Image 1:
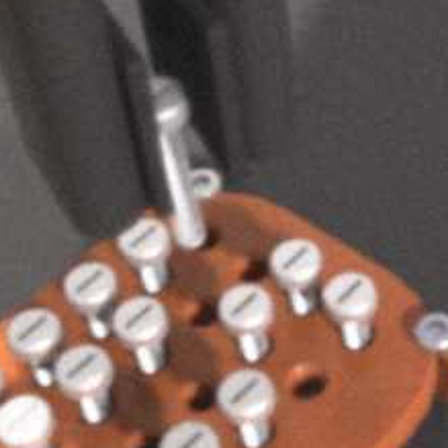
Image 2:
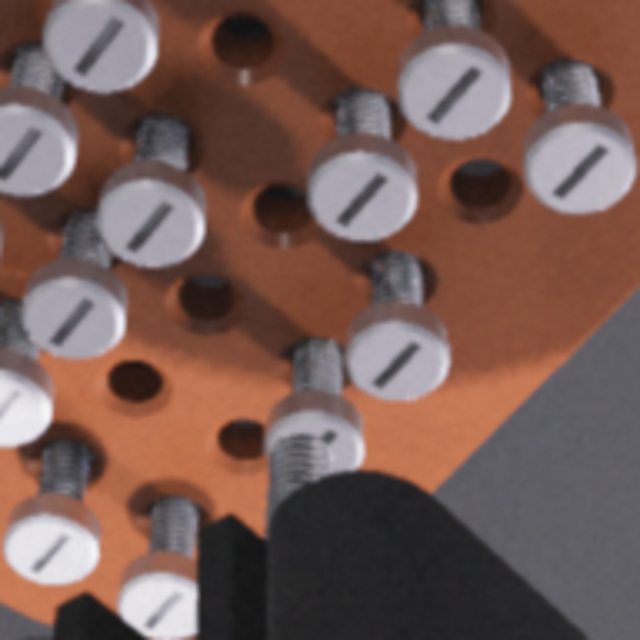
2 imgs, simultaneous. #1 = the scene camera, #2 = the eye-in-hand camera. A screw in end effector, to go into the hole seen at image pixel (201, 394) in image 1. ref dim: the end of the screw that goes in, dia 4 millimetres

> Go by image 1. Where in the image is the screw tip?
(190, 237)
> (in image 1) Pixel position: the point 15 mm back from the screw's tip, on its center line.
(171, 160)
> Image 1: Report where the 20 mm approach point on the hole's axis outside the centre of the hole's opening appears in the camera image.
(178, 307)
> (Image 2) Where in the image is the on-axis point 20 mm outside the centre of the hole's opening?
(268, 389)
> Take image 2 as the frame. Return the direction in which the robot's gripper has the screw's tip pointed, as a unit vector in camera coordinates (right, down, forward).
[0.05, -0.55, 0.83]
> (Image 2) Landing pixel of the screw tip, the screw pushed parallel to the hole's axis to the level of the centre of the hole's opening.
(316, 175)
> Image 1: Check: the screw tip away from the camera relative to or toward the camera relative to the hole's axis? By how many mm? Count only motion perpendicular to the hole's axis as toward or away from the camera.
away, 2.6 mm
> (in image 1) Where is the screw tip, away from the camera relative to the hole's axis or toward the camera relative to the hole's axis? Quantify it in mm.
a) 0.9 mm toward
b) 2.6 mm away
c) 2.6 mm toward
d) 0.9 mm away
b
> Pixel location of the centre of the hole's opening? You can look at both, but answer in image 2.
(281, 215)
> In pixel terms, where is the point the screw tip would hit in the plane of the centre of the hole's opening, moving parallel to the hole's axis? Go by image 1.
(224, 373)
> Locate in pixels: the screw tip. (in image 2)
(301, 454)
